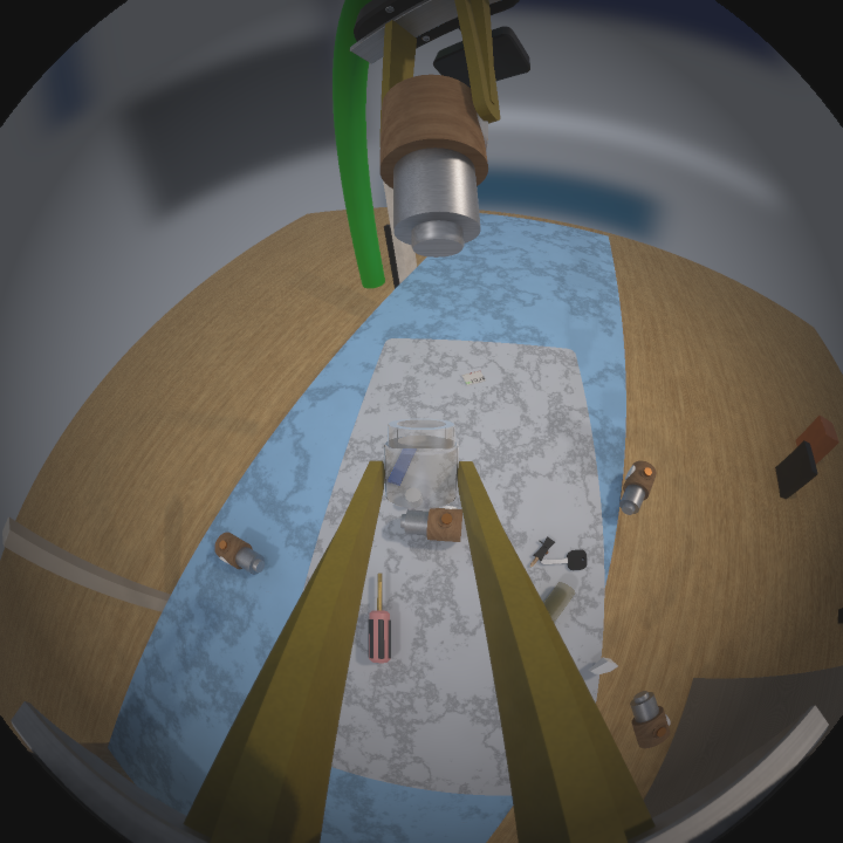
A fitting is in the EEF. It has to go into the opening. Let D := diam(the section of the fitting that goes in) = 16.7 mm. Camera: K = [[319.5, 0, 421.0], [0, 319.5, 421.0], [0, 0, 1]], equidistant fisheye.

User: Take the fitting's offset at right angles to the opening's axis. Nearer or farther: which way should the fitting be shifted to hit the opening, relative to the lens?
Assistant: Farther
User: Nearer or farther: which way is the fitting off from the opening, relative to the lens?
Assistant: Nearer
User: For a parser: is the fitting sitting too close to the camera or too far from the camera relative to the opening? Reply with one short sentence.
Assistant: It is too close to the camera.
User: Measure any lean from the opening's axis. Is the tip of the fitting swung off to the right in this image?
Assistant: Yes.
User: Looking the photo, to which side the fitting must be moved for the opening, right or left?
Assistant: Left
